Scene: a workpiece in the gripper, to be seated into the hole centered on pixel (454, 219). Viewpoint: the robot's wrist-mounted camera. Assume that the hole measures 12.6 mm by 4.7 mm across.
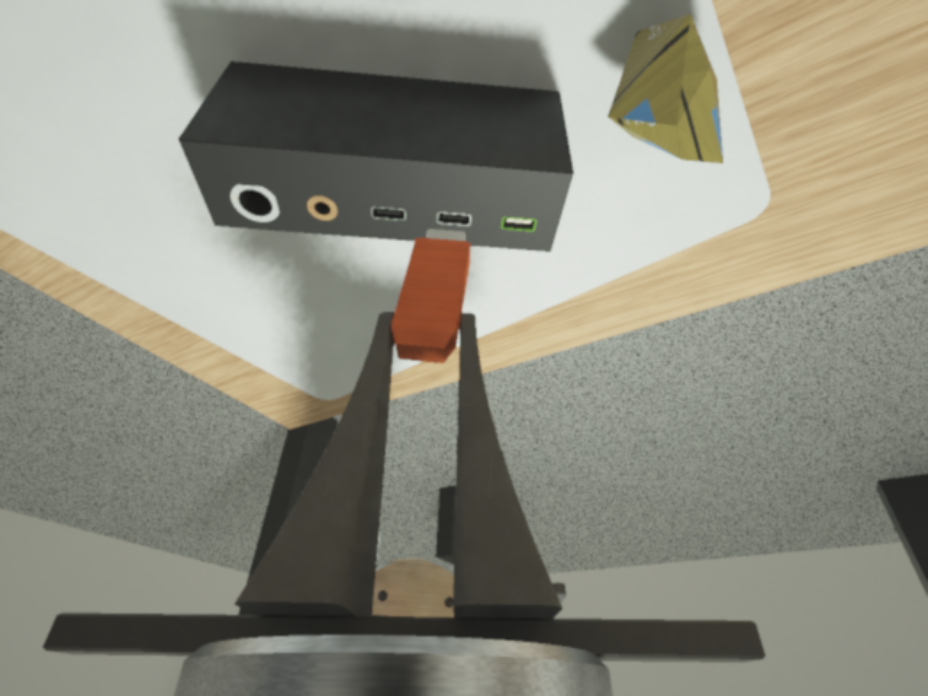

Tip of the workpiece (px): (446, 234)
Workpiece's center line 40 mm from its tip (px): (425, 330)
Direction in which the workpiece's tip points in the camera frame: [0.12, -0.78, 0.61]
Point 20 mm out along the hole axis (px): (451, 253)
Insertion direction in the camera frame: [0.03, -0.80, 0.59]
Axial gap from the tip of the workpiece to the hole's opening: 0.036 m
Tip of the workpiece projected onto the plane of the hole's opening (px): (451, 168)
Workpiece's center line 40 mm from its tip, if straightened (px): (438, 333)

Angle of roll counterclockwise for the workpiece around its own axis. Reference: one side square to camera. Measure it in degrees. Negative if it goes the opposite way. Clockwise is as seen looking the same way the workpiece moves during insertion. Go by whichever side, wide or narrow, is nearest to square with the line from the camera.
+11

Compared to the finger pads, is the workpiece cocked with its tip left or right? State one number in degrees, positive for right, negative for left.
+6

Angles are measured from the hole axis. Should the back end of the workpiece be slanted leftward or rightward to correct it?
It should be slanted rightward.

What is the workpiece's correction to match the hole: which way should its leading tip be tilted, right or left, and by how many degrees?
Left, 5 degrees

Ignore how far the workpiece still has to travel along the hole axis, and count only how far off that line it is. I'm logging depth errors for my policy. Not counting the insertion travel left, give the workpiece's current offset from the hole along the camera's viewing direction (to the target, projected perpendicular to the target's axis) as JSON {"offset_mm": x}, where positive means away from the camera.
{"offset_mm": -22}

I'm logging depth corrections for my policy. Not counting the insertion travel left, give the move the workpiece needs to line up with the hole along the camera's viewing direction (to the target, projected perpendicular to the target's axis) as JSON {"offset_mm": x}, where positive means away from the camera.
{"offset_mm": 22}
